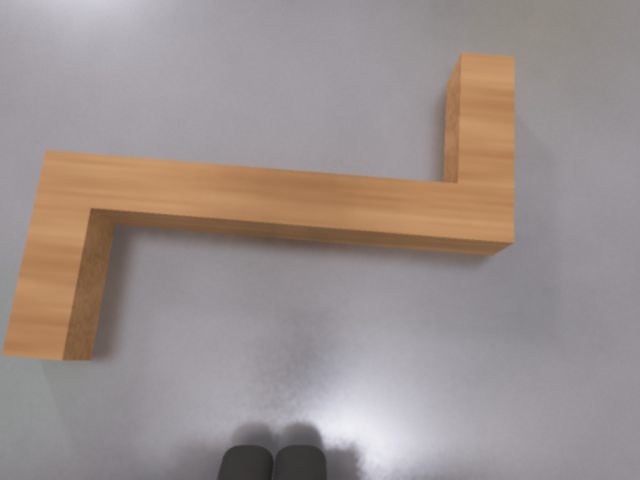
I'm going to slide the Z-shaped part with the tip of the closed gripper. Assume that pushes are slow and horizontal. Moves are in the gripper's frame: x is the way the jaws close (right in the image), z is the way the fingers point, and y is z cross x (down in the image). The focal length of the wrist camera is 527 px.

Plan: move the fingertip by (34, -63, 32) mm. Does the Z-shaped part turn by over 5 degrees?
Yes.
